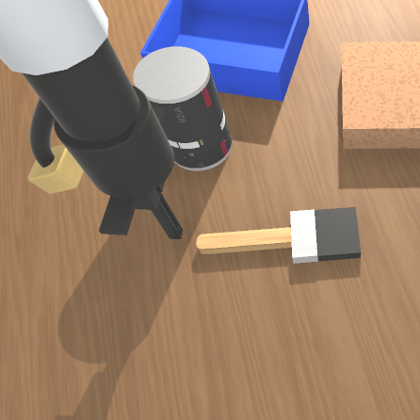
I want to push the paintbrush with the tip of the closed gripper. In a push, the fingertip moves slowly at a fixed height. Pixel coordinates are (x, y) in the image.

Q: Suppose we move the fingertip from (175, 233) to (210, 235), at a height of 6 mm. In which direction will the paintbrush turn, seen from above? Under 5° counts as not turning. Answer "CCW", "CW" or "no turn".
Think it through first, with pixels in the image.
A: In the image, it goes mostly right.
The center of mass is at (297, 236).
The push's line passes through the center of mass.
Pushing right, through the center of mass, slides it with almost no turn.
Answer: no turn
